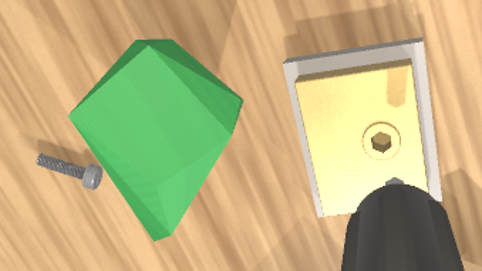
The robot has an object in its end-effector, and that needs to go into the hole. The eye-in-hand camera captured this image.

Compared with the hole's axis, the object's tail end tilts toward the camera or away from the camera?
toward

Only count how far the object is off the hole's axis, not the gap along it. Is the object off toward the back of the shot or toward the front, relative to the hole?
Toward the back

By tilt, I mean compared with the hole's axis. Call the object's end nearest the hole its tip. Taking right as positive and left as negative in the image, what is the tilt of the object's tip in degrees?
-2°

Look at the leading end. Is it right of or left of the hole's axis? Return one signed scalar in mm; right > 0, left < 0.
5

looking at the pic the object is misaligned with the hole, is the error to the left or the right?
to the right
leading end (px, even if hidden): x=394, y=186
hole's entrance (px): x=381, y=142
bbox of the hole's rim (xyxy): [370, 131, 391, 152]
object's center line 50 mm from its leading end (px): x=400, y=245
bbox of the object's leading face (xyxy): [386, 178, 403, 195]
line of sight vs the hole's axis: 18 deg
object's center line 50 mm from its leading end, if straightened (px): x=392, y=263
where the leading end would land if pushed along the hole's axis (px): x=395, y=160
